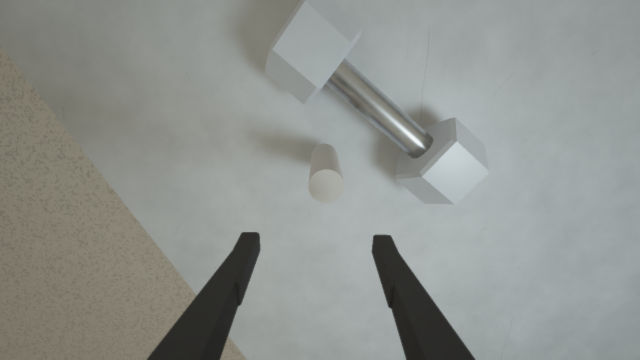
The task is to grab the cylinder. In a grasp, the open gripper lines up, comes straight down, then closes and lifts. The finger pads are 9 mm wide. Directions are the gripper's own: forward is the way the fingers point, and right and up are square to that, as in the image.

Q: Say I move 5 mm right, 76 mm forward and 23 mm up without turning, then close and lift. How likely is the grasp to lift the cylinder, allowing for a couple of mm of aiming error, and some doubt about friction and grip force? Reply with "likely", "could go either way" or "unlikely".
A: could go either way

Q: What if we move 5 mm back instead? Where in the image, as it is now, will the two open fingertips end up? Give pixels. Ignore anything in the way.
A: (258, 246) and (373, 248)

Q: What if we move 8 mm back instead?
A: (257, 250) and (374, 252)

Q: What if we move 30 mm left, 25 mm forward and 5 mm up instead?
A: (220, 211) and (317, 213)

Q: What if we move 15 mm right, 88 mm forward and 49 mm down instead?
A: (299, 234) and (365, 236)

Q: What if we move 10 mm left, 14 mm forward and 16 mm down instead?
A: (250, 251) and (349, 253)

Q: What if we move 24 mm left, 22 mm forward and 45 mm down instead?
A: (235, 279) and (325, 280)

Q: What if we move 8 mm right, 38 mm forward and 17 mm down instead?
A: (284, 232) and (371, 234)

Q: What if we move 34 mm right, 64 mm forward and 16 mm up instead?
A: (322, 176) and (403, 178)
